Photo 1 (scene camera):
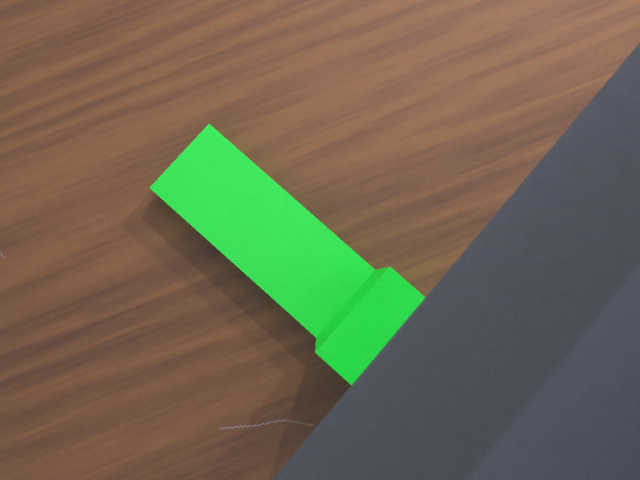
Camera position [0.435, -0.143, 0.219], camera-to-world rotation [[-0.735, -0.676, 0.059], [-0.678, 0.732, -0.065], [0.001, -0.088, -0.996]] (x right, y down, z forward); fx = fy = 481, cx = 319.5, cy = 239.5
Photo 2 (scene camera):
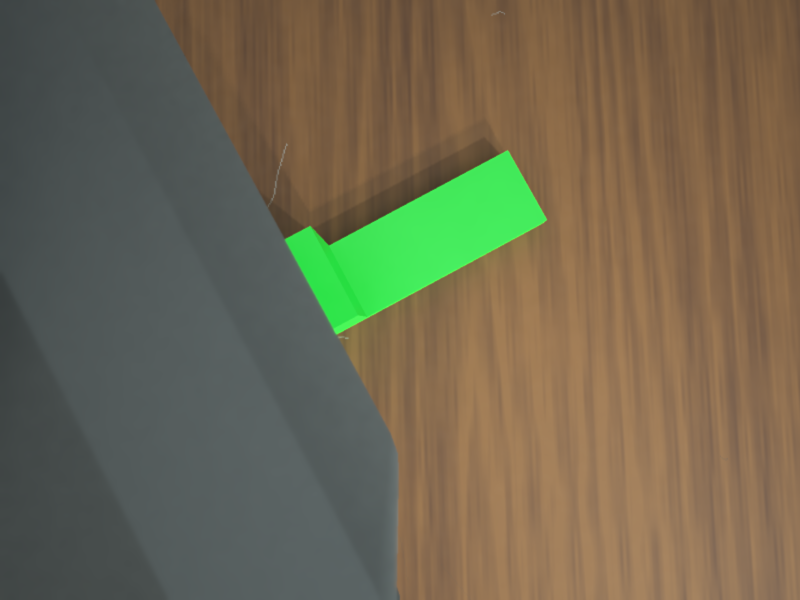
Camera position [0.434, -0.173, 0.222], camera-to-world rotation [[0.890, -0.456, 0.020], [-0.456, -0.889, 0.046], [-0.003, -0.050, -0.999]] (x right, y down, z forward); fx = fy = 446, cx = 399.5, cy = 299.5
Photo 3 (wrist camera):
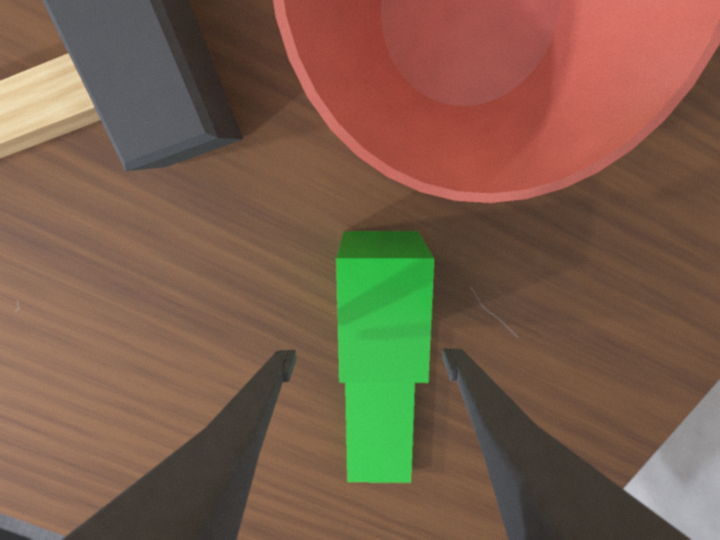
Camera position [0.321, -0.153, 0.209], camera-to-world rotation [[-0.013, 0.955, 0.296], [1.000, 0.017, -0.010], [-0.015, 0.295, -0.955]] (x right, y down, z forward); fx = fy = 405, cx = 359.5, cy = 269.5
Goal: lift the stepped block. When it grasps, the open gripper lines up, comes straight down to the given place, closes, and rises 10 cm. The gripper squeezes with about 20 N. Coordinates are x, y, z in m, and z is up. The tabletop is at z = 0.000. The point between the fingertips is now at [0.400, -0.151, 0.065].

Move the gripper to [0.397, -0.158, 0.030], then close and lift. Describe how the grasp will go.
A finger hits the stepped block on the way in.

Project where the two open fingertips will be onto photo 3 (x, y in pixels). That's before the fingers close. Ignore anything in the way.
[293, 311] and [415, 310]

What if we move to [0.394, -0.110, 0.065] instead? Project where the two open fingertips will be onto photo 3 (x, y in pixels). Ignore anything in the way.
[398, 341] and [547, 340]

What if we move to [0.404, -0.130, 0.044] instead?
[350, 338] and [479, 337]

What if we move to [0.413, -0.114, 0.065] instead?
[386, 384] and [529, 383]

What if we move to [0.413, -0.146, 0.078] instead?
[304, 400] and [458, 399]

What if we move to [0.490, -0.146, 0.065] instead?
[313, 527] and [438, 527]

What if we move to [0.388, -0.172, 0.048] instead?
[253, 307] and [388, 305]

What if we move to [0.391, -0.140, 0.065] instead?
[323, 333] and [472, 332]
